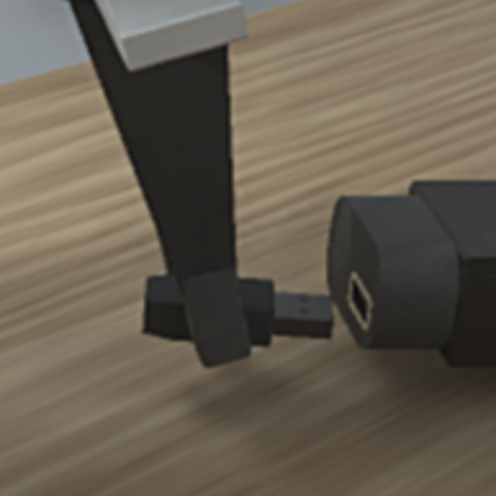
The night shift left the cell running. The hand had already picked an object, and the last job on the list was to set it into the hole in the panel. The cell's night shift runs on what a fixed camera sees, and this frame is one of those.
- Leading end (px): (331, 317)
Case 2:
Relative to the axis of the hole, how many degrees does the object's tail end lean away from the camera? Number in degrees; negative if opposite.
11
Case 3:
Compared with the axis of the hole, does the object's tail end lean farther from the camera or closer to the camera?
Farther
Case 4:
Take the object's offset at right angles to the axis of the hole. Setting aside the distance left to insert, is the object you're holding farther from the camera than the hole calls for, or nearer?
Nearer
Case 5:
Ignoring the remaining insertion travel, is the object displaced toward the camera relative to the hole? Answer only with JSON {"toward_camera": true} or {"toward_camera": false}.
{"toward_camera": true}
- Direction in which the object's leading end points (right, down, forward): [1.00, 0.07, -0.06]
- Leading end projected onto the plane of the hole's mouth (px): (369, 317)
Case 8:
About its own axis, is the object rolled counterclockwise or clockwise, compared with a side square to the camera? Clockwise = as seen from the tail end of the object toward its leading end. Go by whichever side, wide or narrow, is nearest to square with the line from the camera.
Clockwise
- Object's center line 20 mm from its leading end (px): (233, 310)
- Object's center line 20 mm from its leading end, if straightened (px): (235, 318)
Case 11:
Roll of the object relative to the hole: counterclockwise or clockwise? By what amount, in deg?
0°
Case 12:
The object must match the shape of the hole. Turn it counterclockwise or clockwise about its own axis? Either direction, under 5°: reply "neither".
neither
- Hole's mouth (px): (359, 301)
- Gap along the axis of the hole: 7.9 mm
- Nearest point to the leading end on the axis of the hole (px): (323, 301)
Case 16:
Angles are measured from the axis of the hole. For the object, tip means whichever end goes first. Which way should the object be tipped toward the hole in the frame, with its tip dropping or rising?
rising
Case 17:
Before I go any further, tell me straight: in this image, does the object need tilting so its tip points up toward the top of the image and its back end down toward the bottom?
Yes
